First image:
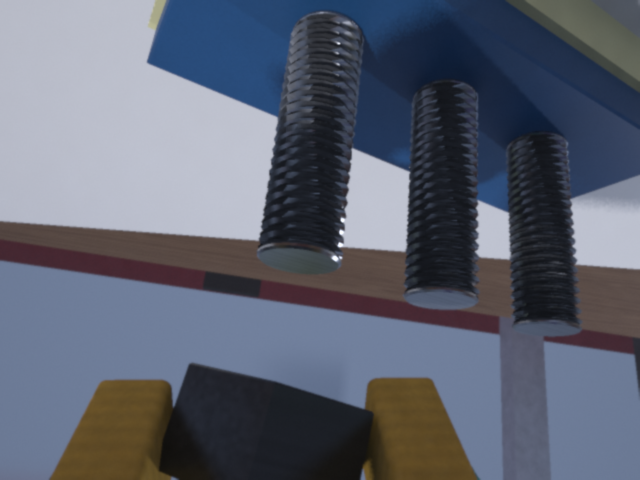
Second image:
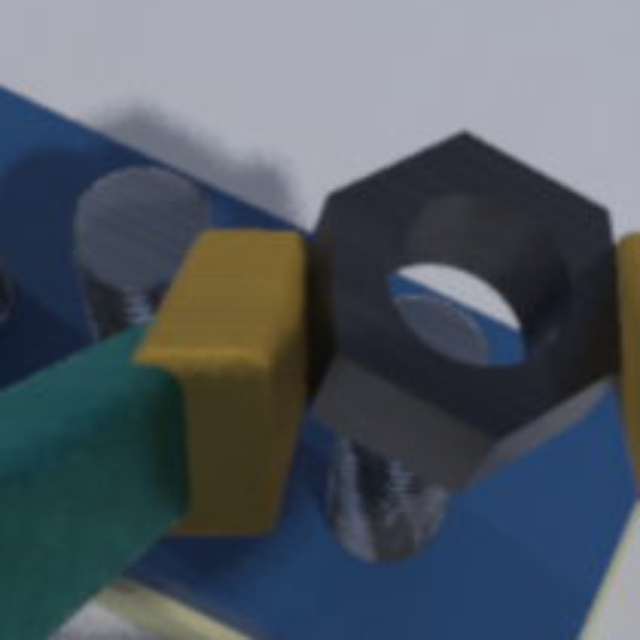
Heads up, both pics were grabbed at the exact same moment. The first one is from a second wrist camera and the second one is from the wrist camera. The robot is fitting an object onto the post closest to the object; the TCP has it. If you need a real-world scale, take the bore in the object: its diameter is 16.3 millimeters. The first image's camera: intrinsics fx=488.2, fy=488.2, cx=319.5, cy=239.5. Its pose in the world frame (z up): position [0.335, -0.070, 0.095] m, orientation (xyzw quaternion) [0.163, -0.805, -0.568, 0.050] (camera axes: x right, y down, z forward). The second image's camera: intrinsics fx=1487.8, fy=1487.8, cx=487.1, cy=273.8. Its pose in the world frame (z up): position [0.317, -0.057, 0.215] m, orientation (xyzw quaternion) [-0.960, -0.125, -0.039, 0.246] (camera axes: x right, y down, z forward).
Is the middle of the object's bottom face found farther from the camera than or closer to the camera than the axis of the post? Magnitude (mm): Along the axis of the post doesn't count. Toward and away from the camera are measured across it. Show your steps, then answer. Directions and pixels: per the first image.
The first image: leading end at [284, 390], post at [298, 262]
The second image: leading end at [440, 343], post at [419, 357]
Let g be the gap along the axis, d the offset away from the first image's camera, and s the offset to the right in the first image
s ≈ 0.3 mm
In the first image it looks 19.0 mm out along the axis: 0.95 g + 0.3 d = 19.0
In the second image it looks 1.7 mm out along the axis: 0.42 g + 0.89 d - 0.19 s = 1.7
Solving: g = 22.8 mm, d = -8.8 mm
Answer: 8.8 mm closer
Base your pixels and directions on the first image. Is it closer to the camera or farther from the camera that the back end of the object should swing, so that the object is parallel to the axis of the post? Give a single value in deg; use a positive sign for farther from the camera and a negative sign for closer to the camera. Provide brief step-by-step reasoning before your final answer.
Leading end at [284, 390]
10 mm back along its center line: [264, 462]
If it were straight, that would be at [274, 464]
The difference has a component of 0.0 px closer to the camera
At about 0.64 px/mm, that's 0.0 / 0.64 = 0.0 mm
Its back end leans asin(0.0 / 10) = 0° that way
Answer: 0
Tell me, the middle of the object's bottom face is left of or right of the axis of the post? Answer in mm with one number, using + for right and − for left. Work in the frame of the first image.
0.3
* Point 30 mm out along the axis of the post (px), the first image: [276, 440]
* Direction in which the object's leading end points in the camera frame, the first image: [0.25, -0.90, 0.35]
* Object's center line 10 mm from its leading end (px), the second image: [469, 296]
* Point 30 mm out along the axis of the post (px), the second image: [450, 220]
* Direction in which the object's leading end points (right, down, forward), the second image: [-0.28, 0.45, 0.85]
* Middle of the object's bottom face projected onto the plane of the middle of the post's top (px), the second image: [416, 434]
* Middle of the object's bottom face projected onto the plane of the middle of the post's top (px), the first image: [302, 246]
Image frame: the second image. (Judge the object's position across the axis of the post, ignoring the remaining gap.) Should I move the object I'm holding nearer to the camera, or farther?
I should move it farther.
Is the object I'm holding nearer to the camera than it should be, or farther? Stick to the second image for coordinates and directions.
It's nearer than it should be.
